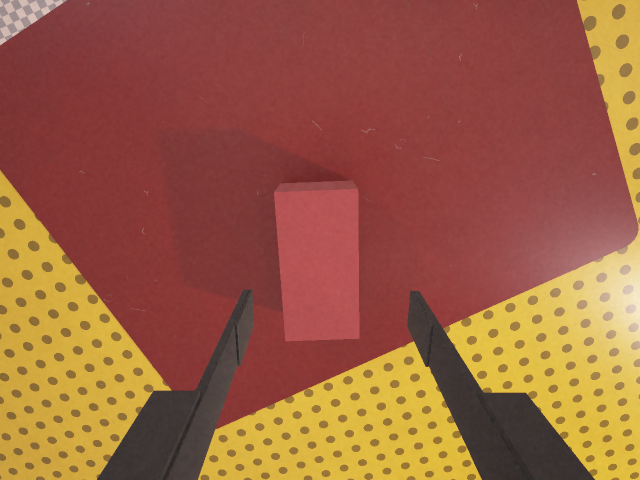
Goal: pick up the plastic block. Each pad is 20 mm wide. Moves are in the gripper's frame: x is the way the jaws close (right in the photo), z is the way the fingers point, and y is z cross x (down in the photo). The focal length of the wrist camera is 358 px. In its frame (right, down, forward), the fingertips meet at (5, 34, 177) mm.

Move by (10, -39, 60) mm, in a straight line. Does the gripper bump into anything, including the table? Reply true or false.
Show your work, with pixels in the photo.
Path of the gripper's tip: (331, 308) to (344, 206)
Height above the table: 123 mm to 64 mm
Nothing is in the way.
Answer: false
